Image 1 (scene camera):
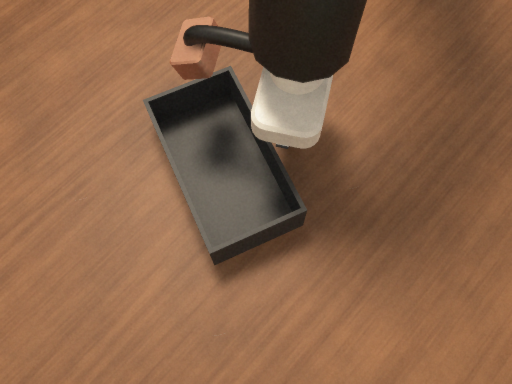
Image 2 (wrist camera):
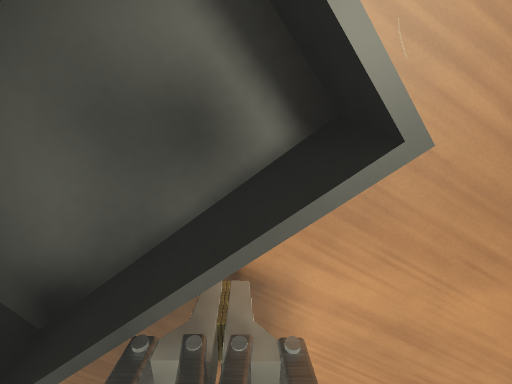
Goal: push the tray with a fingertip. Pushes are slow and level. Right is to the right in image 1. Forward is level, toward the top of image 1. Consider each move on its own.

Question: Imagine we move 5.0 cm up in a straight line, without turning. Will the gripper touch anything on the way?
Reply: No.

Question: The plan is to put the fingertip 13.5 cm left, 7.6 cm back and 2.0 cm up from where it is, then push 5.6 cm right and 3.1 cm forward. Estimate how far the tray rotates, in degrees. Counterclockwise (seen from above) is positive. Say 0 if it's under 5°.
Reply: 0

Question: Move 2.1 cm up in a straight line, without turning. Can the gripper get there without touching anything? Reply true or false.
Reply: true

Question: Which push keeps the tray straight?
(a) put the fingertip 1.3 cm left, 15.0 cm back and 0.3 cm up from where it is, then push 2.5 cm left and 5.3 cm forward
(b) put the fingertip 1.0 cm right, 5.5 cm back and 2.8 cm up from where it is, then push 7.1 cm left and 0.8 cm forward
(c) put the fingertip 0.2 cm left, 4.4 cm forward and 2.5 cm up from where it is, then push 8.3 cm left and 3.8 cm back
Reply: (a)

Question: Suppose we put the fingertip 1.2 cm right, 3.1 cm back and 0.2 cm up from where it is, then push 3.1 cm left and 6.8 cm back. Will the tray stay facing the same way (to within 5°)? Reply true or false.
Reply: false

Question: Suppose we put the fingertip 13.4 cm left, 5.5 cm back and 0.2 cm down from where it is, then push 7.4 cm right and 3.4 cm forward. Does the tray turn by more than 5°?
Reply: Yes.

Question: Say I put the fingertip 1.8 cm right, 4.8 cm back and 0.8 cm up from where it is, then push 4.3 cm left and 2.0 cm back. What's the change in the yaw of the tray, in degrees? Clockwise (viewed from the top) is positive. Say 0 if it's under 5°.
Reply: 22

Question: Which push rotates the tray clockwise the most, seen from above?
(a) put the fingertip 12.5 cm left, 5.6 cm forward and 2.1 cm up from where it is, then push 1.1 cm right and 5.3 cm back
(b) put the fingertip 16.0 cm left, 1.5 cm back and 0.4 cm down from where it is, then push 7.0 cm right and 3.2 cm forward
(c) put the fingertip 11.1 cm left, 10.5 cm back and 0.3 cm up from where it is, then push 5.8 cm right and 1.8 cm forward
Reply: (b)

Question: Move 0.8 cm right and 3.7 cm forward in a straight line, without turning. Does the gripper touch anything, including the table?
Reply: No.
